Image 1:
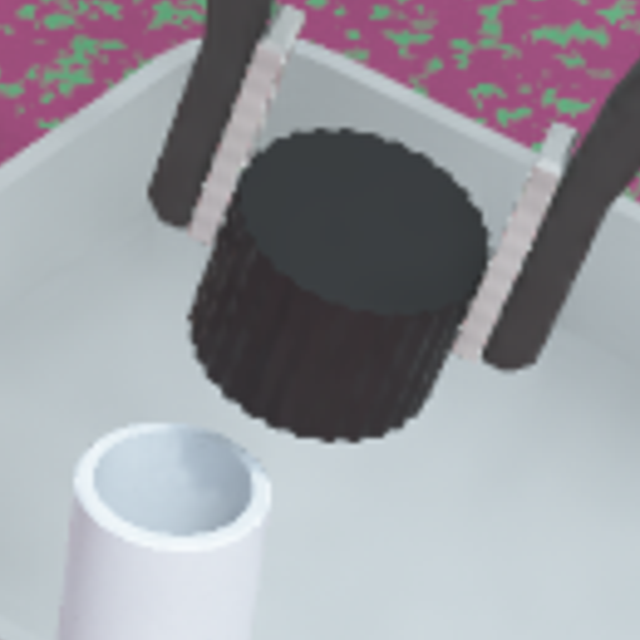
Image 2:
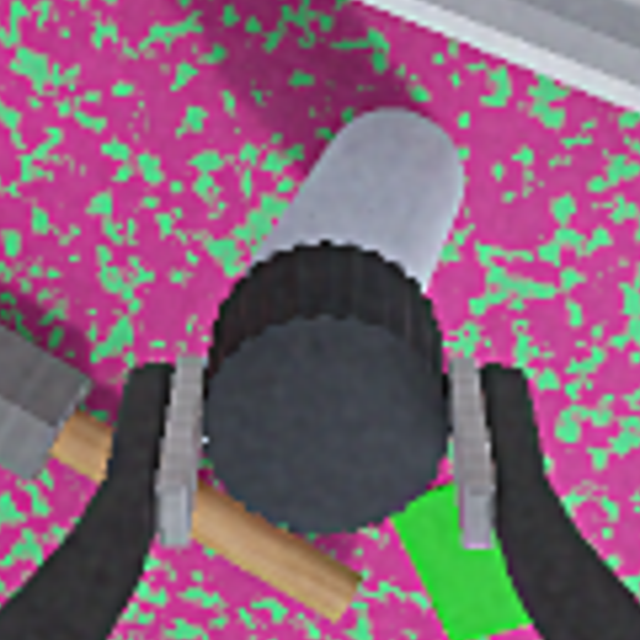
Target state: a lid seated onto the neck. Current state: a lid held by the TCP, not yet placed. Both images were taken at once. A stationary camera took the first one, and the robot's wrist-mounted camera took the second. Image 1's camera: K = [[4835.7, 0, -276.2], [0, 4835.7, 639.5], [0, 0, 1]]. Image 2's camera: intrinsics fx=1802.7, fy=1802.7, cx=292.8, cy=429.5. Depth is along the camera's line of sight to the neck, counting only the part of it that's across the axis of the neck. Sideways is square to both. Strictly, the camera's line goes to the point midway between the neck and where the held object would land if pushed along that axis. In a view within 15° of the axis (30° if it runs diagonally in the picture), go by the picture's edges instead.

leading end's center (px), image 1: [311, 348]
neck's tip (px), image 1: [173, 482]
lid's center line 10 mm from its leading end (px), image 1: [348, 257]
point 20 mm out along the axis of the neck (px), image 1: [200, 275]
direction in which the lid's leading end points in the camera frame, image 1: [-0.19, 0.63, 0.75]
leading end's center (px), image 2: [326, 347]
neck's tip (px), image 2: [267, 413]
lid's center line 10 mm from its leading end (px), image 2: [325, 404]
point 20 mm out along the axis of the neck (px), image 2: [212, 515]
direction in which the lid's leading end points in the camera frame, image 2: [0.02, -0.49, 0.87]
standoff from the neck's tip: 7.9 mm
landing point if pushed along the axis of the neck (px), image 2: [343, 313]
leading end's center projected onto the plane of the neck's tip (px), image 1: [299, 427]
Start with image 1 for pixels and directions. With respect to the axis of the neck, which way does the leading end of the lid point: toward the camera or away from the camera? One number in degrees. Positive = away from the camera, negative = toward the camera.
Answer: 6
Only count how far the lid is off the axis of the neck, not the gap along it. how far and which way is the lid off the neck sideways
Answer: 8.9 mm right
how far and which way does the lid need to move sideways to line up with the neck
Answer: 8.9 mm left
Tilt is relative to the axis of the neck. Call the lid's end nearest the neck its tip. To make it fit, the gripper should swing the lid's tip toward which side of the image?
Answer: Right
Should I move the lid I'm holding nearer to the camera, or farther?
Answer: I should move it nearer.
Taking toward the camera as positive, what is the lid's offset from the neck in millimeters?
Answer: -8.6 mm
